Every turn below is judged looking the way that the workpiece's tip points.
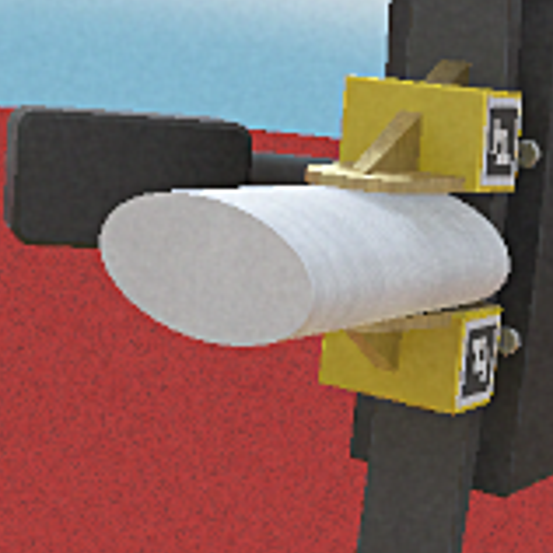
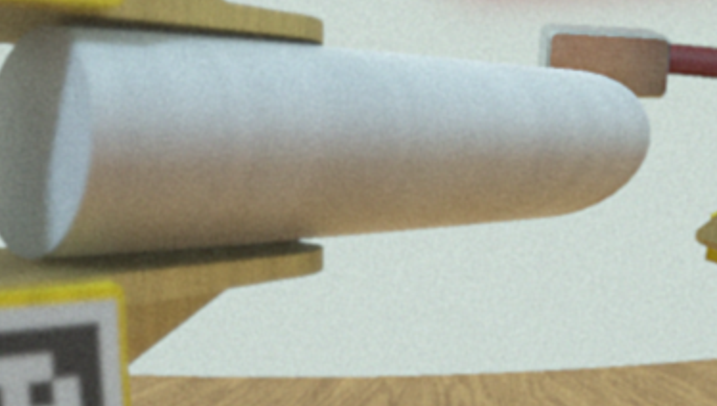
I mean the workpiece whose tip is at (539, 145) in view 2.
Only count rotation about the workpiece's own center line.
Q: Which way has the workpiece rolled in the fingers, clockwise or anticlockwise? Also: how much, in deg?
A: 7 deg anticlockwise
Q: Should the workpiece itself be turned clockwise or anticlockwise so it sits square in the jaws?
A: Clockwise
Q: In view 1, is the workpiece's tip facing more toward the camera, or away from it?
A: Toward
